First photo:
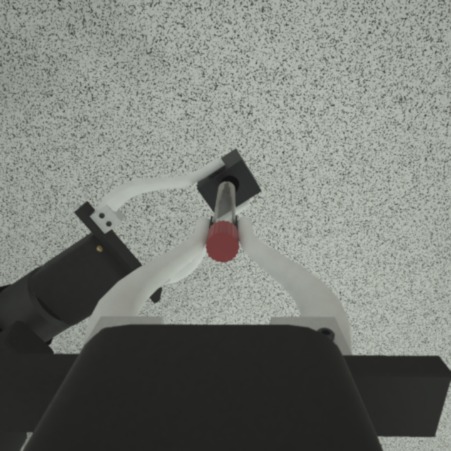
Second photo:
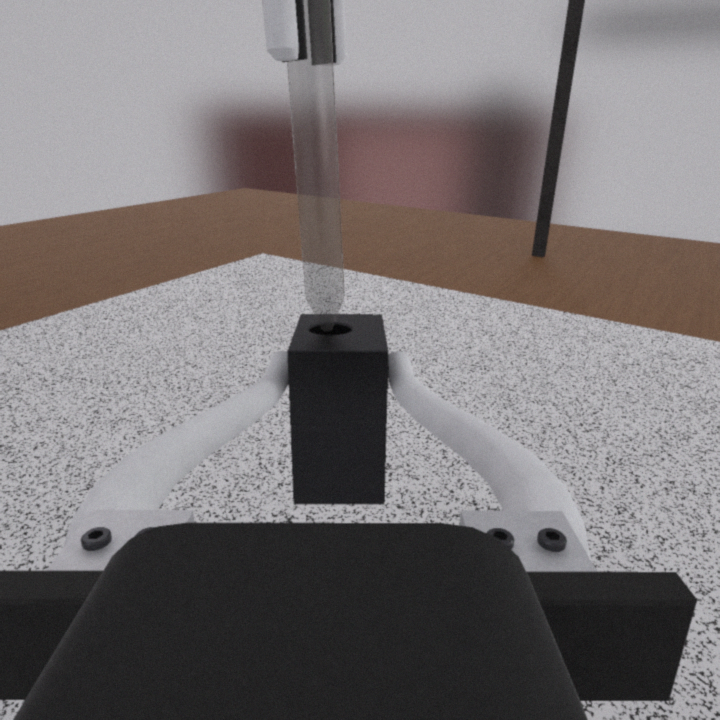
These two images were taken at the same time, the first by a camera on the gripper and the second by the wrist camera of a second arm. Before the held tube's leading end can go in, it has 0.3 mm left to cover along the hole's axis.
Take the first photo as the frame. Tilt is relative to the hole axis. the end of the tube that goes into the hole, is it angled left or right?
right
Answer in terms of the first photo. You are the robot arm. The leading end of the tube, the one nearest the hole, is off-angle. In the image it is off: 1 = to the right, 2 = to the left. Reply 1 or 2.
1
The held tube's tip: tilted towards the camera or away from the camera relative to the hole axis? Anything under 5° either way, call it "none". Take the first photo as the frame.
none
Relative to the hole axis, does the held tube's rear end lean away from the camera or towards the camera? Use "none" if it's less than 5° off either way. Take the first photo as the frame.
none
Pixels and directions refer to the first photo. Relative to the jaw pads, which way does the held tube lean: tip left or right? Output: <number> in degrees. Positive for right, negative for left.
0
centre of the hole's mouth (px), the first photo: x=229, y=185
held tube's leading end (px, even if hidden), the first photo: x=226, y=185
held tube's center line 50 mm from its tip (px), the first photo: x=225, y=208
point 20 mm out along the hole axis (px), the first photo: x=231, y=193
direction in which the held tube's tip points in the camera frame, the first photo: [0.03, -0.36, 0.93]
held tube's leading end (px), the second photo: x=327, y=329
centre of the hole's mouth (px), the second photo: x=330, y=328
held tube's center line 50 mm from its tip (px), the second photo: x=316, y=156
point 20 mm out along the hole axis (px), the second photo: x=329, y=264
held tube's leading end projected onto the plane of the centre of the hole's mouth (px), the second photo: x=327, y=330
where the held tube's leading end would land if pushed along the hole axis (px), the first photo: x=226, y=185
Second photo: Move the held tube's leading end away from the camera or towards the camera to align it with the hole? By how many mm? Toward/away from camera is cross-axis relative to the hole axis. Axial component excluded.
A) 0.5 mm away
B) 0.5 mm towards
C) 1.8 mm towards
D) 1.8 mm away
D
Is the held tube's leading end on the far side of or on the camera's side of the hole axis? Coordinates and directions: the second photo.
camera's side
